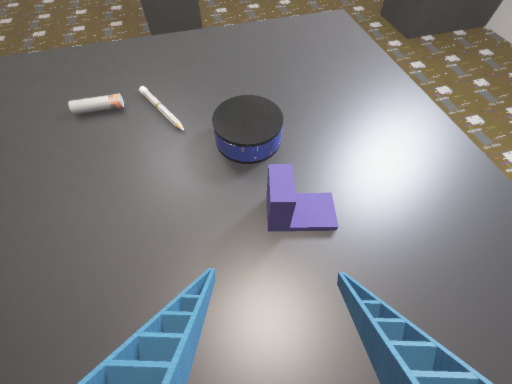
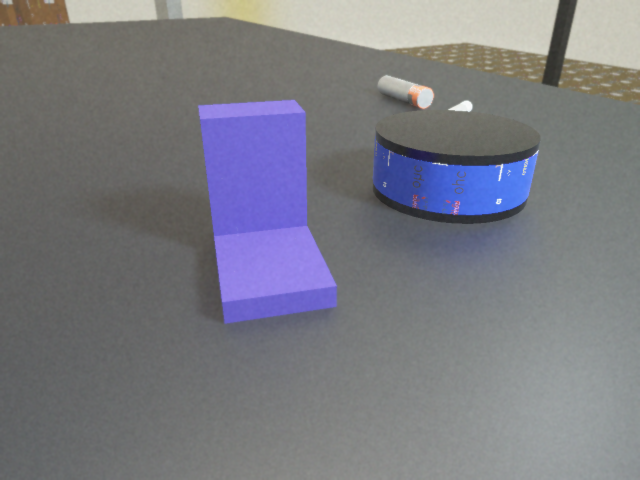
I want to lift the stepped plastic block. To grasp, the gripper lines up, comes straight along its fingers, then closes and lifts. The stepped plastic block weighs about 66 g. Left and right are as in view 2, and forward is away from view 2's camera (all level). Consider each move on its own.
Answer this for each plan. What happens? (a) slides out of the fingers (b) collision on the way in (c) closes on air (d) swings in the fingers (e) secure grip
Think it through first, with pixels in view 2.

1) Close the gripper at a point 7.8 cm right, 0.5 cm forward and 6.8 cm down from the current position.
Open fingertips: (204, 125) and (202, 174)
Their height above the table: 4.6 cm
Way in: clear.
The fingers overlap it by 0.4 cm from their tips.
Width at the pads: 2.1 cm
Once gripped, the pads press on it head-on.
Weight: about 66 g
Center of mass: (259, 199)
The pads can hold that.
Answer: e

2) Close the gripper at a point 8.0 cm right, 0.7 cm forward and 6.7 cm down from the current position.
Open fingertips: (210, 122) and (210, 169)
Their height above the table: 4.7 cm
Way in: clear.
The fingers overlap it by 0.8 cm from their tips.
Width at the pads: 2.1 cm
Once gripped, the pads press on it head-on.
Weight: about 66 g
Center of mass: (259, 199)
The pads can hold that.
Answer: e

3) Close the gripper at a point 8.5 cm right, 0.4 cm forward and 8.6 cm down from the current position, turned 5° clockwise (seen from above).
Open fingertips: (228, 161) and (218, 219)
Their height above the table: 2.8 cm
Way in: clear.
The fingers overlap it by 1.4 cm from their tips.
Width at the pads: 2.2 cm
Once gripped, the pads press on it about 5° from head-on.
Weight: about 66 g
Center of mass: (259, 199)
The pads can hold that.
Answer: e

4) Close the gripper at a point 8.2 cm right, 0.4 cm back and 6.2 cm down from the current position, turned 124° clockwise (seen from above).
Open fingertips: (142, 128) and (280, 147)
Their height above the table: 5.2 cm
Way in: clear.
The fingers overlap it by 1.4 cm from their tips.
They meet a corner or a slope.
That's too steep for friction to hold.
Answer: a

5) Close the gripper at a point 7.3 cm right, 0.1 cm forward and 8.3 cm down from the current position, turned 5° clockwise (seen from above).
Open fingertips: (201, 157) and (182, 215)
Their height above the table: 3.1 cm
Way in: clear.
Between the pads: nothing. They close 0.3 cm to the side of it.
Answer: c

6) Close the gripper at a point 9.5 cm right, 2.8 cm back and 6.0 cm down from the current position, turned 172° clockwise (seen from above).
Open fingertips: (214, 128) and (247, 186)
Their height above the table: 5.4 cm
Way in: a finger hits the stepped plastic block at (238, 112).
Answer: b
